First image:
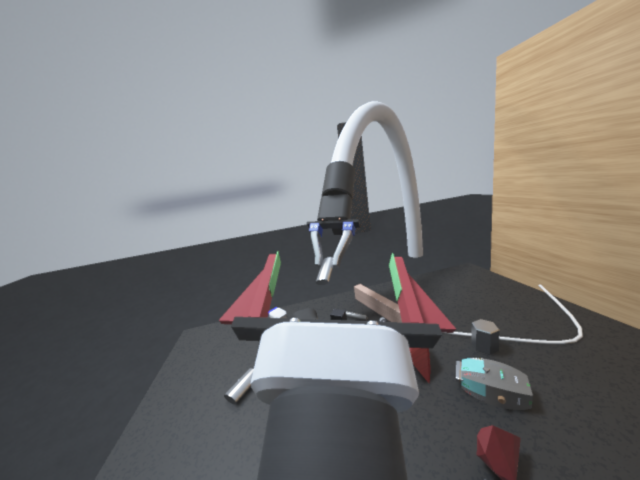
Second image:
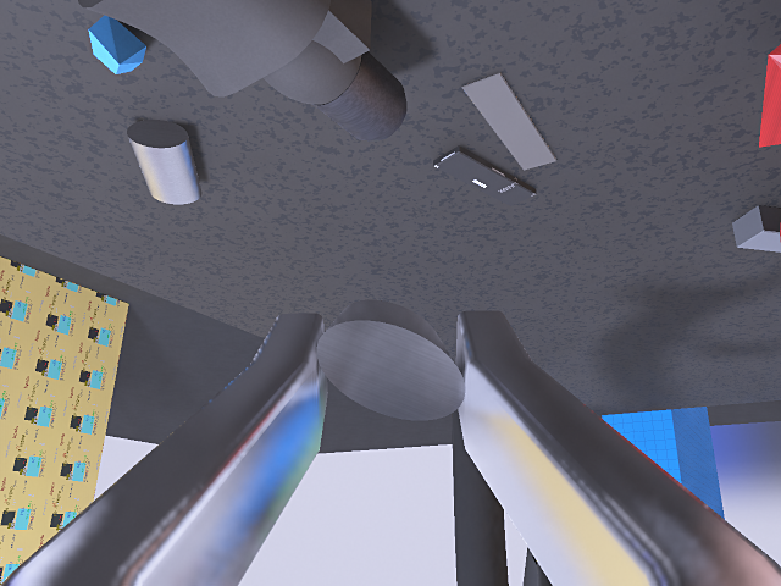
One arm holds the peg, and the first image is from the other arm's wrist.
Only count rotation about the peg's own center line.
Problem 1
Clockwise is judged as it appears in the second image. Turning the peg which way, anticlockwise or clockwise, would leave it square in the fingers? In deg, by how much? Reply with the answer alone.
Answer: anticlockwise, 23°
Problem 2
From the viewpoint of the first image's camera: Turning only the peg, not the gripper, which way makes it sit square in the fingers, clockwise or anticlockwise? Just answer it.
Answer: clockwise
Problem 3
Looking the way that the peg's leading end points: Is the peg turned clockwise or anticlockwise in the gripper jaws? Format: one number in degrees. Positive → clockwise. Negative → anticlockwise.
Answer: 23
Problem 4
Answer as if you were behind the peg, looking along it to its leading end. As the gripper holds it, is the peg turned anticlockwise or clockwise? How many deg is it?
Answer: clockwise, 23°
